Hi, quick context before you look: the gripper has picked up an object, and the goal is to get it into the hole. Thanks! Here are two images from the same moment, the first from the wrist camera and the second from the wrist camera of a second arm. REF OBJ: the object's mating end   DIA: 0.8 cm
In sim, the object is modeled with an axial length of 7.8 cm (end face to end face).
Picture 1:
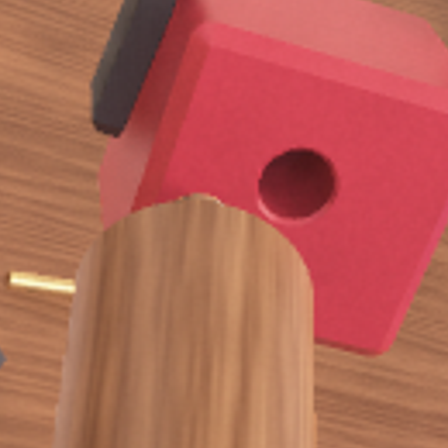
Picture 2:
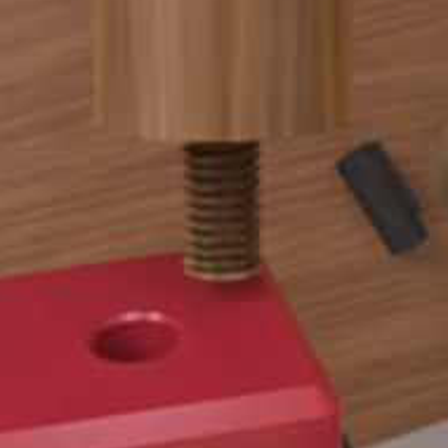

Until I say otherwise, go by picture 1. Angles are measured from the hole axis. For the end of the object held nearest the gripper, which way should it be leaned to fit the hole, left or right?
right
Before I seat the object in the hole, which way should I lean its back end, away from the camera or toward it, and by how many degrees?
Toward the camera, by 5 degrees.
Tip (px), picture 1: [198, 222]
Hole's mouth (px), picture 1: [296, 187]
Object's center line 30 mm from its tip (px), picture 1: [187, 394]
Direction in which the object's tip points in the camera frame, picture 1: [0.06, -0.60, 0.80]
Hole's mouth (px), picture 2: [135, 336]
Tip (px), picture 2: [221, 269]
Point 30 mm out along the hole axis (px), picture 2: [99, 24]
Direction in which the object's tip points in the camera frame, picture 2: [0.03, 0.95, 0.33]
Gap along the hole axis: 2.7 mm
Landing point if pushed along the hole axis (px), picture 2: [223, 293]
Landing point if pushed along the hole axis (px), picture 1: [195, 211]
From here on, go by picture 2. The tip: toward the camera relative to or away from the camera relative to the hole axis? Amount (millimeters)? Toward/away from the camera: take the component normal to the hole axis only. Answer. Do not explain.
Away, 7.1 mm
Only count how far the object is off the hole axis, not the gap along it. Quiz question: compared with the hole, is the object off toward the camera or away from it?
Away from it
